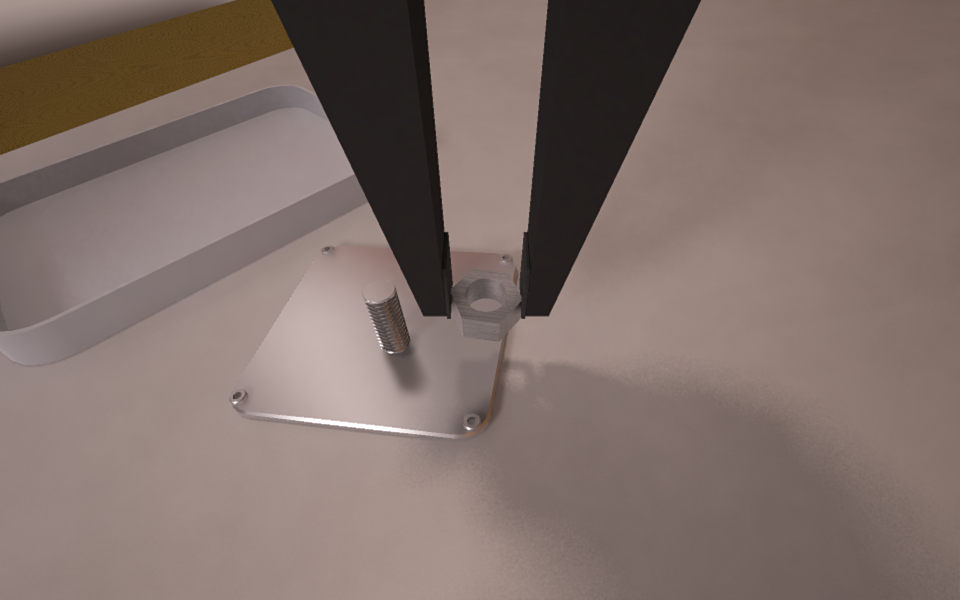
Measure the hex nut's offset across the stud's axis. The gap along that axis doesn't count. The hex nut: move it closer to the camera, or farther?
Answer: Farther
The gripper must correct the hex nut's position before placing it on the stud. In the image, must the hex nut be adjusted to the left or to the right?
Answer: To the left
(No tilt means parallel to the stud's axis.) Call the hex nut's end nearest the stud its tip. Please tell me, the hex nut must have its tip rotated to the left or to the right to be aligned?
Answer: To the right.
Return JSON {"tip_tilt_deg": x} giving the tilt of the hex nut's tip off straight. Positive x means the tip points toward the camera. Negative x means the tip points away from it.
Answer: {"tip_tilt_deg": -9}
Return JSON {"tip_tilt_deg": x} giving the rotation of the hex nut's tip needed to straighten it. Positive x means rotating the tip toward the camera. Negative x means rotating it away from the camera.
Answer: {"tip_tilt_deg": 9}
